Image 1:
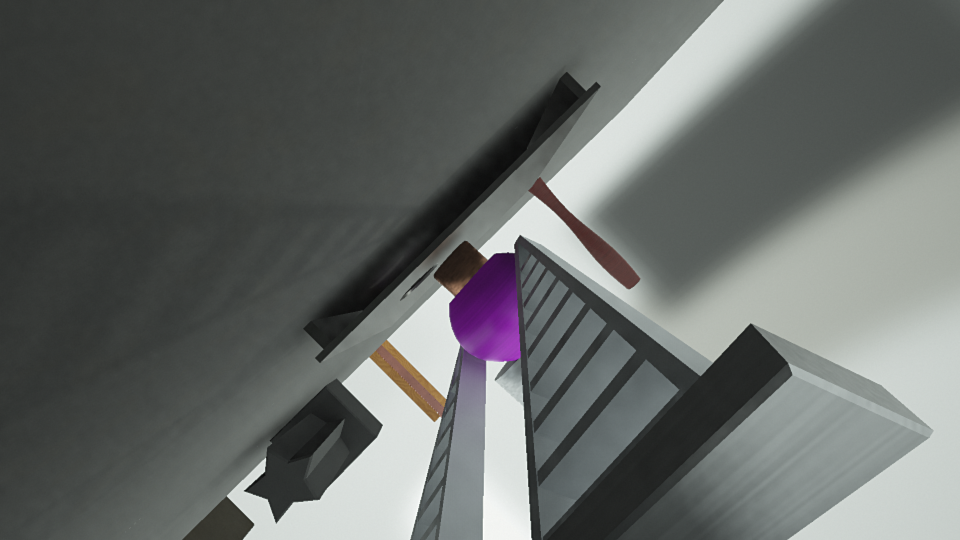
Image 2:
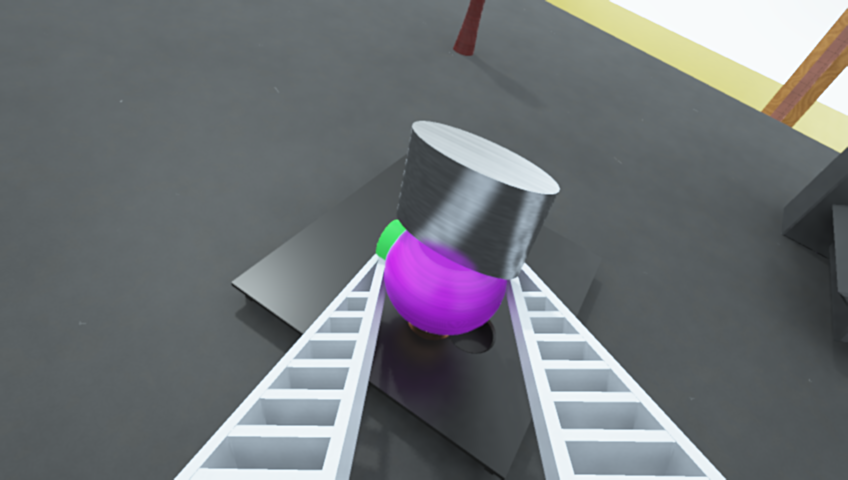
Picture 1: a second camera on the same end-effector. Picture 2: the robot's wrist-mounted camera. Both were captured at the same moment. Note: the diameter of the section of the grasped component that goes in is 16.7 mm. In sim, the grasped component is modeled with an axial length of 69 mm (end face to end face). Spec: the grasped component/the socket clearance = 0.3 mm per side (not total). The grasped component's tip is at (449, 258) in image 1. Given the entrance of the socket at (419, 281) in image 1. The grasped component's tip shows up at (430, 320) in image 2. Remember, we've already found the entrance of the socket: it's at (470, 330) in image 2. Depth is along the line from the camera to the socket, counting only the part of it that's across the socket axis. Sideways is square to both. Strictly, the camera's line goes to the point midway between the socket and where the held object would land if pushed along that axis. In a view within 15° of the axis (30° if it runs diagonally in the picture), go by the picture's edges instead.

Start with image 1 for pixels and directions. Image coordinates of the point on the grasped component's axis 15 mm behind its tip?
(482, 288)
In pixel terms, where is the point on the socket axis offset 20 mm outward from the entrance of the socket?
(459, 321)
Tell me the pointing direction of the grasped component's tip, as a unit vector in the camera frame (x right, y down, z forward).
[-0.74, -0.67, 0.00]
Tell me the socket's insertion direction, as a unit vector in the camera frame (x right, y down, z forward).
[-0.71, -0.71, 0.00]
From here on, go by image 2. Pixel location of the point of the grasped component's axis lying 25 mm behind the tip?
(445, 273)
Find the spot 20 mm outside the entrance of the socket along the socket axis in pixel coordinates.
(488, 296)
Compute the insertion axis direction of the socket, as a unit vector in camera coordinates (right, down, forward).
[-0.22, 0.69, 0.69]
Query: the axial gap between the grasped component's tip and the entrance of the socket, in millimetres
2.0
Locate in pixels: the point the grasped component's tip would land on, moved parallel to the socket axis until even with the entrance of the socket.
(429, 324)
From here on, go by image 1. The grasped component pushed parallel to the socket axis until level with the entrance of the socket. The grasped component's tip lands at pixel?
(444, 253)
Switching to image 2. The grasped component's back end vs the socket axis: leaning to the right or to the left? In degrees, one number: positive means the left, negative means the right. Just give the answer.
+3
